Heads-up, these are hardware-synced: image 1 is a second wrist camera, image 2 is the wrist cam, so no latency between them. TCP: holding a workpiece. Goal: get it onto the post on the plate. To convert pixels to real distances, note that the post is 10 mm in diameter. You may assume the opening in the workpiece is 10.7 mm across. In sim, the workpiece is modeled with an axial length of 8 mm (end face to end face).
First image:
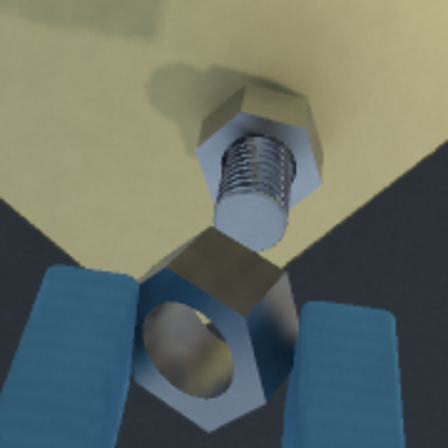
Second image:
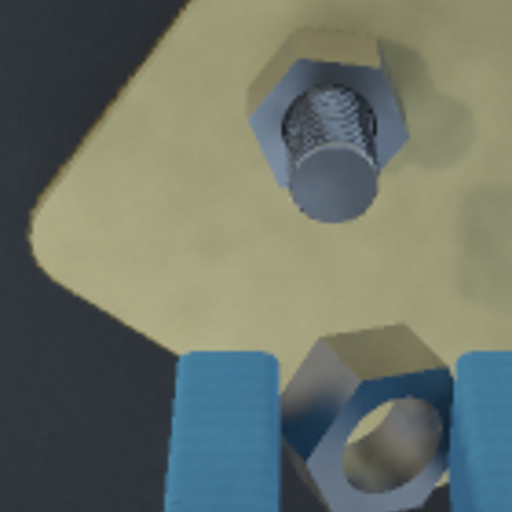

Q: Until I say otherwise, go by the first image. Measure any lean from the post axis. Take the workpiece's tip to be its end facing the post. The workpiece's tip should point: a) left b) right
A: a
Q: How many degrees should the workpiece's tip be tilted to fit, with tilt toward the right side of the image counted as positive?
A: -25°
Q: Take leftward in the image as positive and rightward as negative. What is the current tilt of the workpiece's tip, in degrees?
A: -25°
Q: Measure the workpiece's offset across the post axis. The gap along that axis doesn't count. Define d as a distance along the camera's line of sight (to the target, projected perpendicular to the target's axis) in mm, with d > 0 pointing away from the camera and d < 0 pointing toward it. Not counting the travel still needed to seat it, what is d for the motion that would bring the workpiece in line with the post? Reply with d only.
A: 9
